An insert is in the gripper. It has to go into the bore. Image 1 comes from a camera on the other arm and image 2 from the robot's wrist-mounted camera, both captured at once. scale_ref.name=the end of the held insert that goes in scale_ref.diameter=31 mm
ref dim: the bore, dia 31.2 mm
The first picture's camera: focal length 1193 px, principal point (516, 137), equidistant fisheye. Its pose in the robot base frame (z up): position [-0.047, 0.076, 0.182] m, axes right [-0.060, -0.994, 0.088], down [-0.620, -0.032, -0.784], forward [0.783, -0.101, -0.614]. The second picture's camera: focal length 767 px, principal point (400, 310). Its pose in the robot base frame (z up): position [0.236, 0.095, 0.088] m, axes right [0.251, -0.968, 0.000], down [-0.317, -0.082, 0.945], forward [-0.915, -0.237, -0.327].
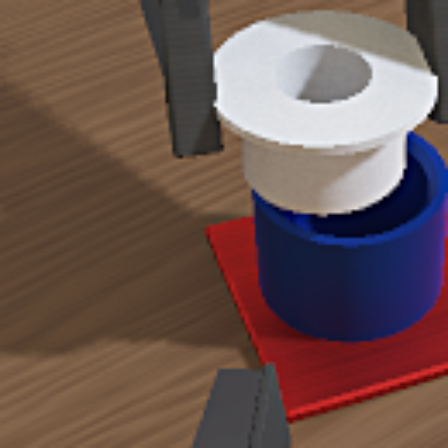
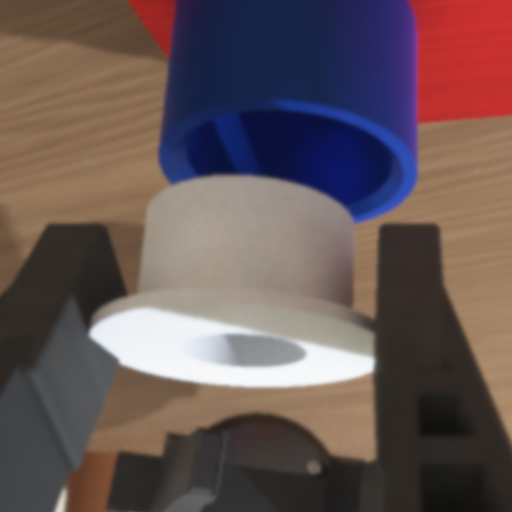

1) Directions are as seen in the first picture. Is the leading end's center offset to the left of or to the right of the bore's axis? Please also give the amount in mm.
5 mm left
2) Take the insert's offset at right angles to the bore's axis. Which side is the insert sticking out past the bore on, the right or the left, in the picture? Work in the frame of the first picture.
left
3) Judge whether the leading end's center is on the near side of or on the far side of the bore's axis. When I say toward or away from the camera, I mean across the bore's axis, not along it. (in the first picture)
Near side
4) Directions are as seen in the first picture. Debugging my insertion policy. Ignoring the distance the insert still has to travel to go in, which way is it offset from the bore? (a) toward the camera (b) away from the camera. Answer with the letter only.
a
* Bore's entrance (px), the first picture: (350, 177)
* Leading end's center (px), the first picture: (323, 159)
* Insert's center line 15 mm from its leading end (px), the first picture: (322, 95)
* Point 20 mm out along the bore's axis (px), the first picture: (350, 94)
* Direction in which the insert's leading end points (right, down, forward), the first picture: [-0.09, 0.78, 0.61]
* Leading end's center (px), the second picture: (253, 225)
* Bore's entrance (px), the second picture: (290, 174)
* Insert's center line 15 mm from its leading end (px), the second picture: (247, 318)
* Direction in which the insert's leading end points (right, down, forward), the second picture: [0.00, -0.95, 0.33]
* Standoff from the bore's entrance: 7 mm
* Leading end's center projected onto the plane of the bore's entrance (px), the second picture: (256, 182)
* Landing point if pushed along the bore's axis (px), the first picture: (324, 189)
